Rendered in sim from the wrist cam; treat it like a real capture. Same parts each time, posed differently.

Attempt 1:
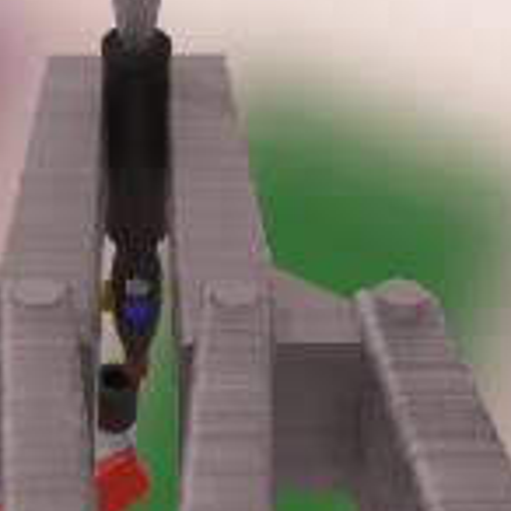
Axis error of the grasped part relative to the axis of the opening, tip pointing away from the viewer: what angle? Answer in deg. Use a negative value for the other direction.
3

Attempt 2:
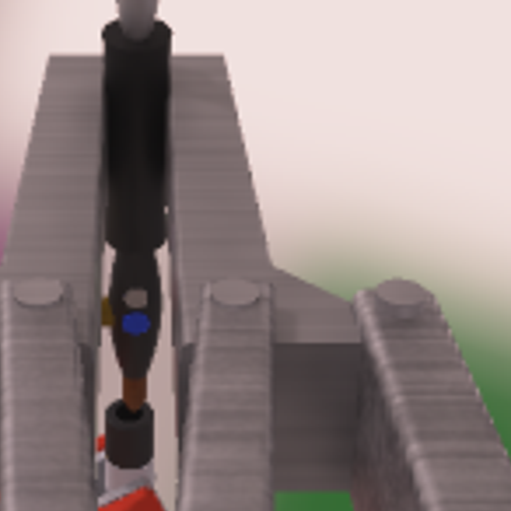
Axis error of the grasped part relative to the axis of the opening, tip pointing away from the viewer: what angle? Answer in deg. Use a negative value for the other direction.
3
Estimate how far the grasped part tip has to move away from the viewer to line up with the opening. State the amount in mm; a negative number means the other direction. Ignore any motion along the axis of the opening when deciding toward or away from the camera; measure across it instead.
2.1

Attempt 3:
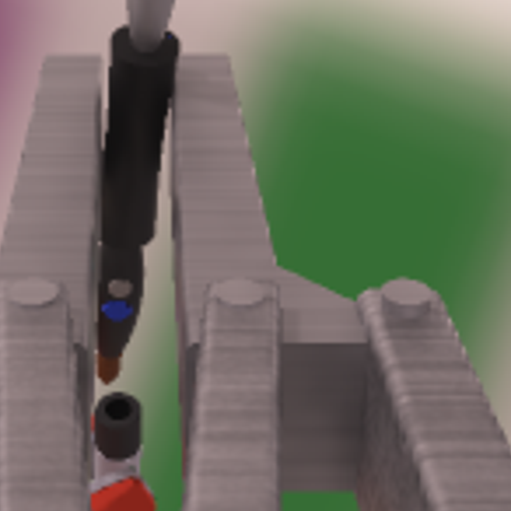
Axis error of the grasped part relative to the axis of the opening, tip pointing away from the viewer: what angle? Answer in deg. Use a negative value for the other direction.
-1
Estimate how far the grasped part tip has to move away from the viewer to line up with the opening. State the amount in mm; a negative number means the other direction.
2.3

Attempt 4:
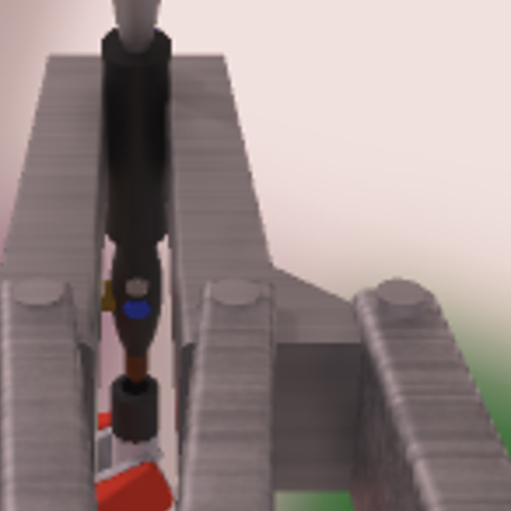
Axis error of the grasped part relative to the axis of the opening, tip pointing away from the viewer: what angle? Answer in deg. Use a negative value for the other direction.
11
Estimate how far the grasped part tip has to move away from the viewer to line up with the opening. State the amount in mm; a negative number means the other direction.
-1.3

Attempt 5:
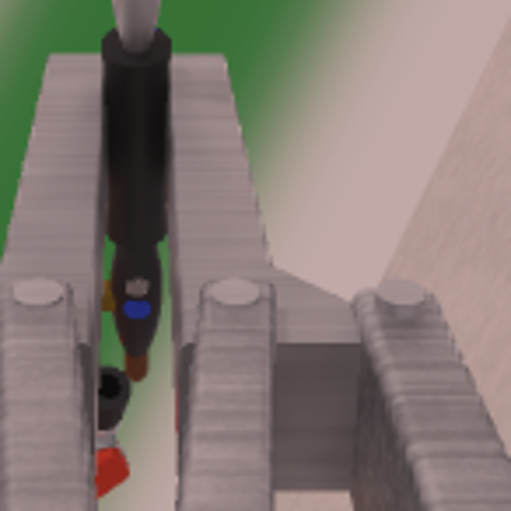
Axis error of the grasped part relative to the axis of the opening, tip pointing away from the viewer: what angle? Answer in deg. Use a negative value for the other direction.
-9

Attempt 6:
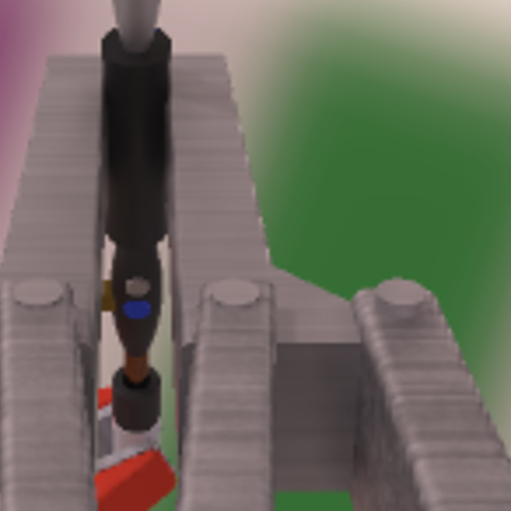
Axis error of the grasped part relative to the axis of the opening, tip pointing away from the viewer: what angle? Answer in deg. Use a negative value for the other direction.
0
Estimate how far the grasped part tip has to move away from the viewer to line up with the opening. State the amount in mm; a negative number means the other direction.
0.0

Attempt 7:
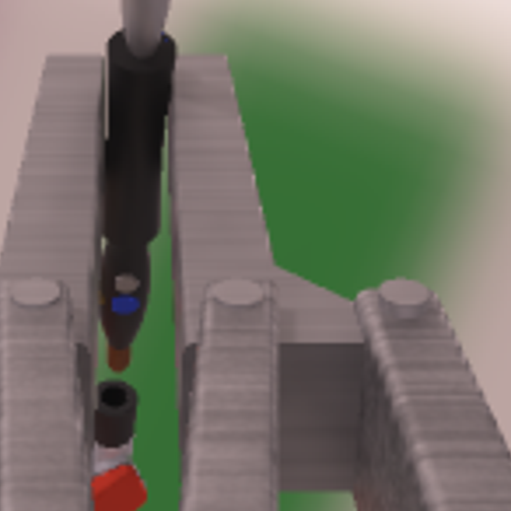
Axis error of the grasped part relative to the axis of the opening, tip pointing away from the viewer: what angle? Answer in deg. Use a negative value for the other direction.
2
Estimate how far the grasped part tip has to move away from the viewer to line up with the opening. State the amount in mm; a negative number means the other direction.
0.0

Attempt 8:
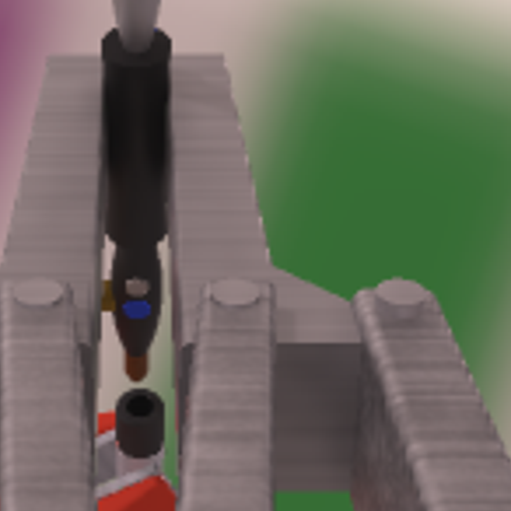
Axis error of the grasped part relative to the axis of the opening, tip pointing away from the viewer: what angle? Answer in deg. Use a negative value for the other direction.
0
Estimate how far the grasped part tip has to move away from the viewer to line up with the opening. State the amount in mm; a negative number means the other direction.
-2.7
